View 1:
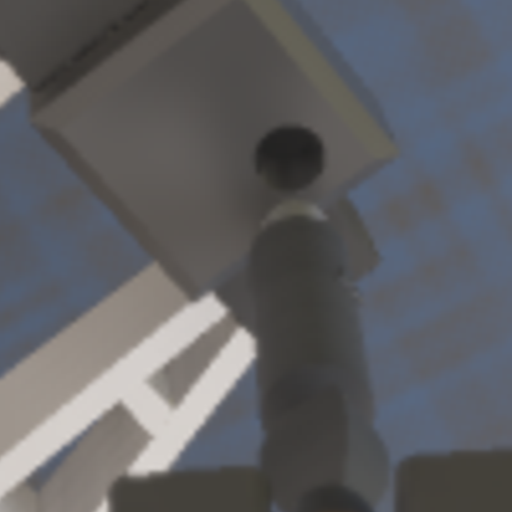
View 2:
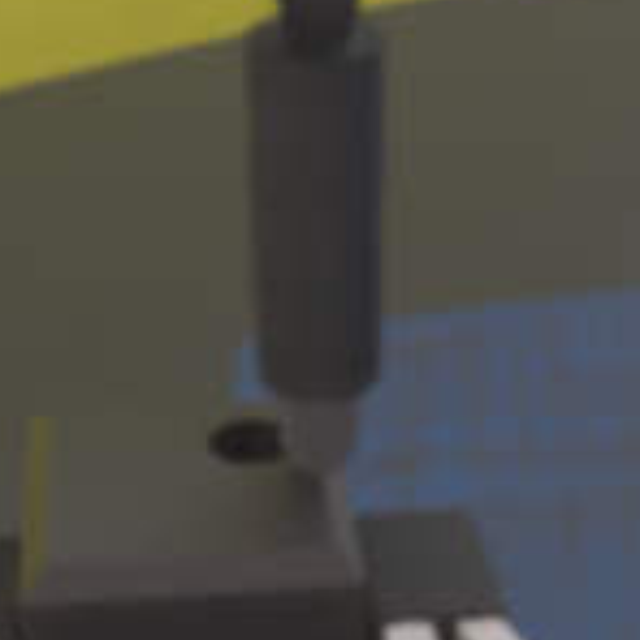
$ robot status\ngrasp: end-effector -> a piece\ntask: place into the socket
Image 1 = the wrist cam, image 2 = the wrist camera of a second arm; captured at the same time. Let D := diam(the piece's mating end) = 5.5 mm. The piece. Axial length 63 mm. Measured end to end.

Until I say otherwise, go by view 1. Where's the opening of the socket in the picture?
(289, 158)
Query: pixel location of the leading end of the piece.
(293, 220)
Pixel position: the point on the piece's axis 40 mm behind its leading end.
(324, 467)
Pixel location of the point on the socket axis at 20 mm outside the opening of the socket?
(319, 254)
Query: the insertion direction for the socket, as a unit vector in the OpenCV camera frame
[-0.12, -0.57, 0.81]
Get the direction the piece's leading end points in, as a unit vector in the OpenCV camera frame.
[-0.06, -0.60, 0.80]
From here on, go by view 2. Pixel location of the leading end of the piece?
(320, 458)
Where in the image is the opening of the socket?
(250, 441)
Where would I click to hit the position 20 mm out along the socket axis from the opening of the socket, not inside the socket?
(240, 193)
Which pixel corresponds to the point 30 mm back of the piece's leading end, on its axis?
(314, 76)
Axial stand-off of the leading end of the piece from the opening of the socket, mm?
0.3 mm
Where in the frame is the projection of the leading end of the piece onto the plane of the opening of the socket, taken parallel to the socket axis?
(320, 461)
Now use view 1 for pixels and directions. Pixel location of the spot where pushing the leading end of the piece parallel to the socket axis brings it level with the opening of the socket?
(293, 219)
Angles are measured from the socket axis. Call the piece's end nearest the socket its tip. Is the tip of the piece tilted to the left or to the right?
The tip is tilted to the right.
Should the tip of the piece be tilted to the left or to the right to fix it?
The tip should be tilted to the left.
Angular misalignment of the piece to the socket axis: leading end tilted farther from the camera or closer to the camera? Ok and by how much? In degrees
closer, 1°
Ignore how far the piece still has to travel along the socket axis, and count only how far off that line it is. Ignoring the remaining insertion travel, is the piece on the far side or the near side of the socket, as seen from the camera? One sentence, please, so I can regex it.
It is on the far side.
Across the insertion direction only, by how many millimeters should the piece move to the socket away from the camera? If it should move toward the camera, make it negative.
-5.7 mm
